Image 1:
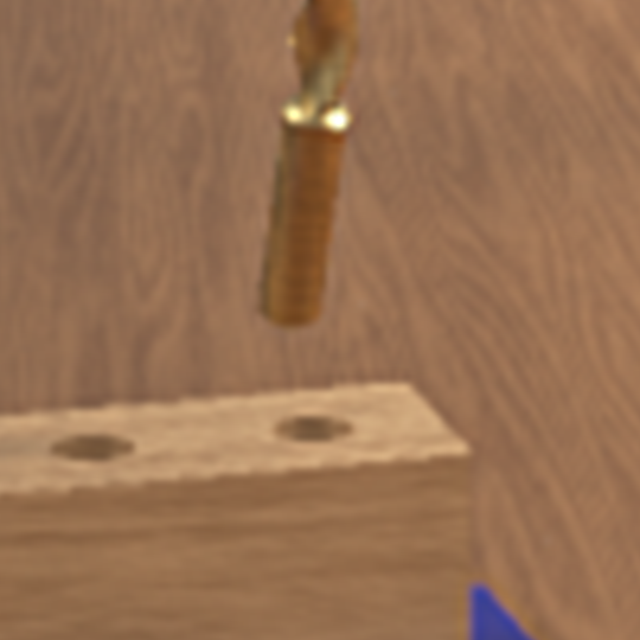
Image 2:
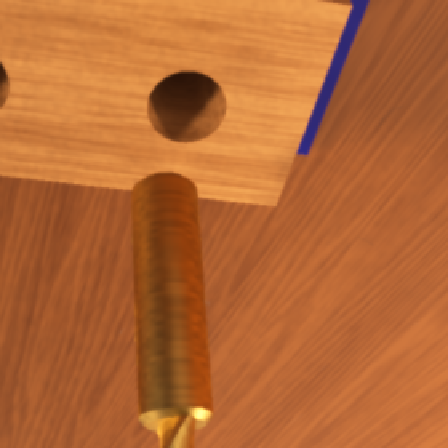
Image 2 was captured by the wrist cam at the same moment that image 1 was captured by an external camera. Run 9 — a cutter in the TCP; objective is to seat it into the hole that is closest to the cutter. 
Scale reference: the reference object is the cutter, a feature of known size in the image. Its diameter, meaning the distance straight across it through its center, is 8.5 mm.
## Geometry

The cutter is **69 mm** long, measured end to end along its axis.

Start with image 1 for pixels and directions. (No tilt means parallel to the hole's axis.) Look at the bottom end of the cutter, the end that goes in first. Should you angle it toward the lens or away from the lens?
toward
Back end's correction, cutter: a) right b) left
b
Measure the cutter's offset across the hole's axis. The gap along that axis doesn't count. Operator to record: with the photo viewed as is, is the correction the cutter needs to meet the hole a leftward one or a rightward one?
Rightward
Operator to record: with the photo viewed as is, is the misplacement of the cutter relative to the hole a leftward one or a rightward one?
Leftward
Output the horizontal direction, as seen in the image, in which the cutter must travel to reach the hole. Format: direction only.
right
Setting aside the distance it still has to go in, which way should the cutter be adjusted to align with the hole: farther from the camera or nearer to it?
Farther
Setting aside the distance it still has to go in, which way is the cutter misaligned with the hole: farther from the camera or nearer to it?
Nearer
